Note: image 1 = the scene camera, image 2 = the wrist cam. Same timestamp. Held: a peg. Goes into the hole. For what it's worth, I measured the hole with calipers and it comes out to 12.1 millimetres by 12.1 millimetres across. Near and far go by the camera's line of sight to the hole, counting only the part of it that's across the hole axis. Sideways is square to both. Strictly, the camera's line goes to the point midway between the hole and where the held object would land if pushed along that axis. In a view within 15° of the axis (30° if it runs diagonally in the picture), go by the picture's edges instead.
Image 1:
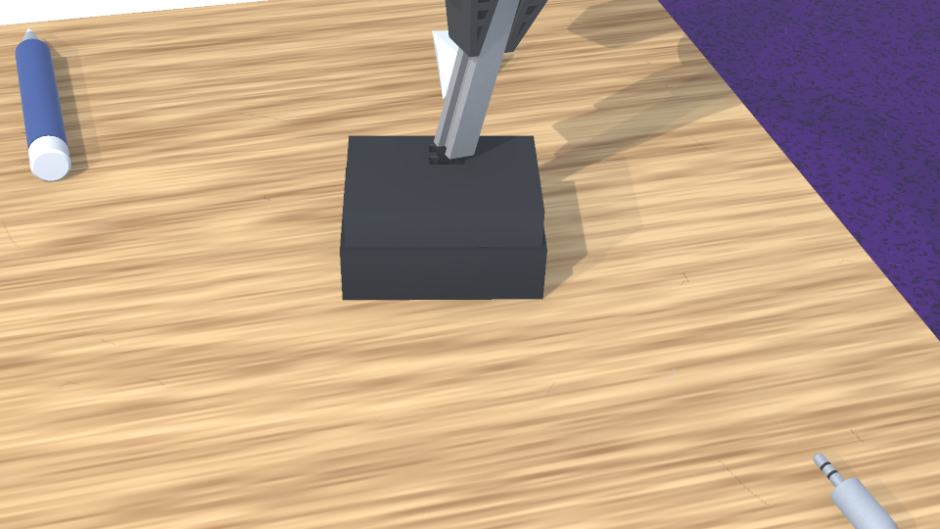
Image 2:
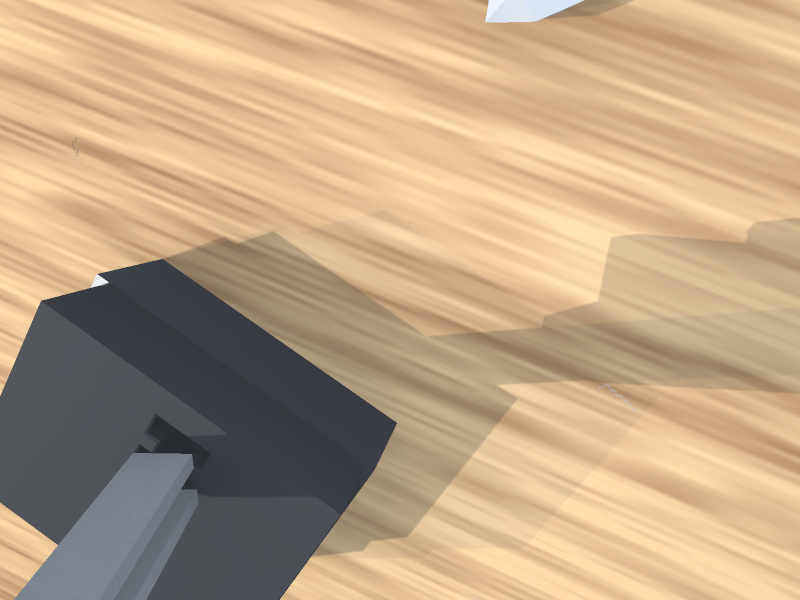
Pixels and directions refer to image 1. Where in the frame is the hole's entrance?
(447, 154)
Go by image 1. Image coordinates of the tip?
(453, 150)
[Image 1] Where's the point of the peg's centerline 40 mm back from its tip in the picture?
(480, 52)
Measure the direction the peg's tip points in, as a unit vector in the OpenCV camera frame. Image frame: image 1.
[-0.24, 0.76, 0.61]
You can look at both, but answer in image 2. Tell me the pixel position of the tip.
(168, 475)
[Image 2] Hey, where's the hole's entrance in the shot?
(169, 458)
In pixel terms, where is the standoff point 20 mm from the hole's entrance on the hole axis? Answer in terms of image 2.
(89, 522)
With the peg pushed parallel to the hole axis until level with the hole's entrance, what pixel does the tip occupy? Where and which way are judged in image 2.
(175, 469)
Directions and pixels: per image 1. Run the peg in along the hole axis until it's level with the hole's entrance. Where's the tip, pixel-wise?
(453, 155)
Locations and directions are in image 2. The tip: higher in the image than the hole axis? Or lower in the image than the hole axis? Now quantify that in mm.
Lower, 2.3 mm
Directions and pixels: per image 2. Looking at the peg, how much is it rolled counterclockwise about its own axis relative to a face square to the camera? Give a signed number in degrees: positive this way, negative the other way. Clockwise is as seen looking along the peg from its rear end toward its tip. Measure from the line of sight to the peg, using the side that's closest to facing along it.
34
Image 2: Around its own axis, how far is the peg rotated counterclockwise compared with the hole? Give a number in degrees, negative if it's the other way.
32
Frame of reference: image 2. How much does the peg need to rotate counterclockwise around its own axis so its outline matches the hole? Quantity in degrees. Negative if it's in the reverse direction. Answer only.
-32
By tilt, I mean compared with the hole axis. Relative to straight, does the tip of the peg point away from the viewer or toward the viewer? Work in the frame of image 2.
away
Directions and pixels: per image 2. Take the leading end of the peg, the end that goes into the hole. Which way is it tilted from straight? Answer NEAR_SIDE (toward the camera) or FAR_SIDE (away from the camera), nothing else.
FAR_SIDE
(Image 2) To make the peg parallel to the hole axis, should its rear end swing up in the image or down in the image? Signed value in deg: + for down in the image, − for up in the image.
-12
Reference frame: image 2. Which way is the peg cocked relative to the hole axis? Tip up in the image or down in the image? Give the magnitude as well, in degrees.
Up, 12°
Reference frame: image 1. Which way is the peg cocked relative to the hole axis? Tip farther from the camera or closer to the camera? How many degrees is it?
Closer, 1°
